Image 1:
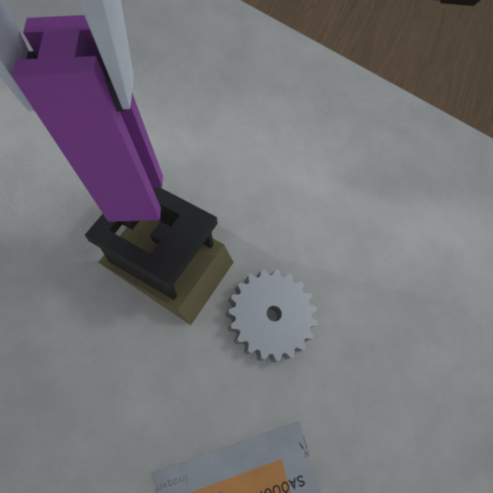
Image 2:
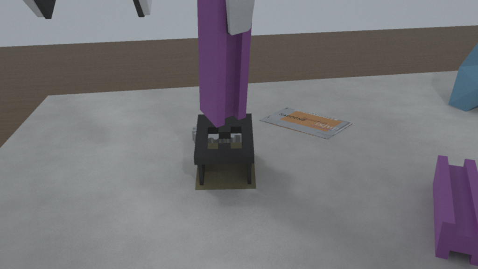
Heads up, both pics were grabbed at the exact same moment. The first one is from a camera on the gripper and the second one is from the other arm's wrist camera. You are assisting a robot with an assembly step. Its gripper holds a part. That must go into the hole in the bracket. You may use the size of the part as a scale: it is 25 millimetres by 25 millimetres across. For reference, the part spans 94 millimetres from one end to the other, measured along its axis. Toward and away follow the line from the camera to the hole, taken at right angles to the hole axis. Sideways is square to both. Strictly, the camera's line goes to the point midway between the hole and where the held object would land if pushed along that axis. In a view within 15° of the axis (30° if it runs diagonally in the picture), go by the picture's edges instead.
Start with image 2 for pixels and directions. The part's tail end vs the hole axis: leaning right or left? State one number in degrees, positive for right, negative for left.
3
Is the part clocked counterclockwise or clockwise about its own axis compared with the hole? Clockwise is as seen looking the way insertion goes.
counterclockwise
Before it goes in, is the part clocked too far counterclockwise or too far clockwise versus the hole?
counterclockwise
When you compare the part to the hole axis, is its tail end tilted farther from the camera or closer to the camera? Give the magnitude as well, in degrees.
1° closer
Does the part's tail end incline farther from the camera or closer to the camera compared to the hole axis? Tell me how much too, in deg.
1° closer
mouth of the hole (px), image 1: [144, 222]
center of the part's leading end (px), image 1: [136, 198]
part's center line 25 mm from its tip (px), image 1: [121, 169]
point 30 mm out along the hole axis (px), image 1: [132, 190]
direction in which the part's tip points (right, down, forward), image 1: [0.05, 0.42, 0.91]
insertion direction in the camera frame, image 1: [0.01, 0.46, 0.89]
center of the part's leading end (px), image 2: [222, 113]
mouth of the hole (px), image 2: [224, 137]
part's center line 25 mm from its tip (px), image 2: [223, 85]
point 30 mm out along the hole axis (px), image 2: [222, 105]
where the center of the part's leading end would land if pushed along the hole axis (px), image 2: [223, 137]
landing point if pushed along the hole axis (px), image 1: [145, 221]
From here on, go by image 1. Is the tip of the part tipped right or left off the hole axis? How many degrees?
3° right
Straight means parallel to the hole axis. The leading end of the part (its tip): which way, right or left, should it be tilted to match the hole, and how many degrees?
Left, 3°
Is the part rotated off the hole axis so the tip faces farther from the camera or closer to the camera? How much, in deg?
1° farther
